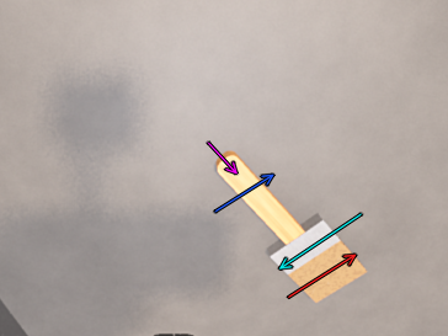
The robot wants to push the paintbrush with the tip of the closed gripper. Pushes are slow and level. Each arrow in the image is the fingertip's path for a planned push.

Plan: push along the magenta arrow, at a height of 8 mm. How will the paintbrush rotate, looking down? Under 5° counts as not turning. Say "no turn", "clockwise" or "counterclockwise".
no turn
